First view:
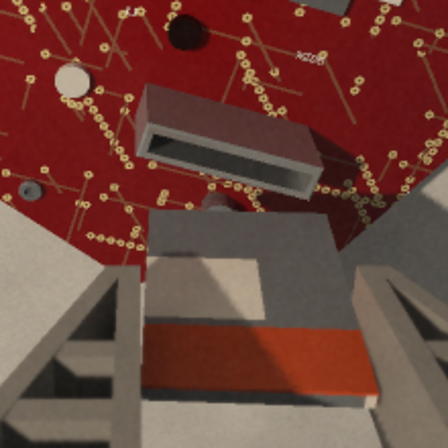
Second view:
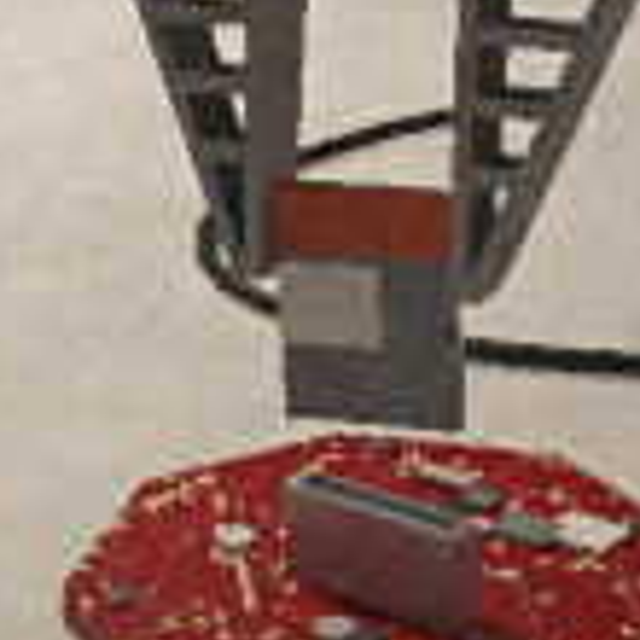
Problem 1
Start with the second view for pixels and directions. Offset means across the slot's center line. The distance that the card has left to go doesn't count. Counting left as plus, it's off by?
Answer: 0.7 mm
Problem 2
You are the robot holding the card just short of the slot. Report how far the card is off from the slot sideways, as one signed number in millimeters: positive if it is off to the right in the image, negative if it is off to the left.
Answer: -0.7 mm
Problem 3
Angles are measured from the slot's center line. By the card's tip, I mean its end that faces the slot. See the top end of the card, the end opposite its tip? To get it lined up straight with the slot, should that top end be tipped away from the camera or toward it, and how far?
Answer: Toward the camera, 2 degrees.
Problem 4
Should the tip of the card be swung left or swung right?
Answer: It should be swung left.
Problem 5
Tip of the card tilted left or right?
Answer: Right
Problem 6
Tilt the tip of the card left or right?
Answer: Left
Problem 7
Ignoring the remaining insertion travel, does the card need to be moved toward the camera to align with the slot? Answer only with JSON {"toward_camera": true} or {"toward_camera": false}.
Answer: {"toward_camera": false}
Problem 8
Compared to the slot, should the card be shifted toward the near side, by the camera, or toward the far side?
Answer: Toward the far side, 1.0 mm.
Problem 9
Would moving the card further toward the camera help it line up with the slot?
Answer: No
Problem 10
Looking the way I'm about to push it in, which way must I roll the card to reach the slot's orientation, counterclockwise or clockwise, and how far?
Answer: Clockwise, 17°.
